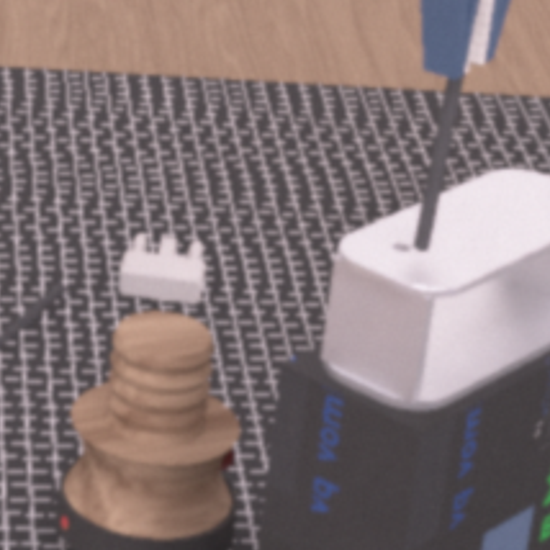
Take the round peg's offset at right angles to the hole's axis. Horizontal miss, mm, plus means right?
4.8 mm
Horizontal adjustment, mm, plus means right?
-4.8 mm
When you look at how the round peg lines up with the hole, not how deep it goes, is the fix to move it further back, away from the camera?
Yes
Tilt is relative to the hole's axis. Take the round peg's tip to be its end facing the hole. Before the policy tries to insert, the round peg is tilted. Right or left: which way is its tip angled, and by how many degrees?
Left, 3 degrees
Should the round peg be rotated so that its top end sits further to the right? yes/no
no
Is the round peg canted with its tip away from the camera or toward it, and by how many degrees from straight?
Tip toward the camera, 7°
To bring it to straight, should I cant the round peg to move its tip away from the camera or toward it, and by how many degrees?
Tip away from the camera, 7°
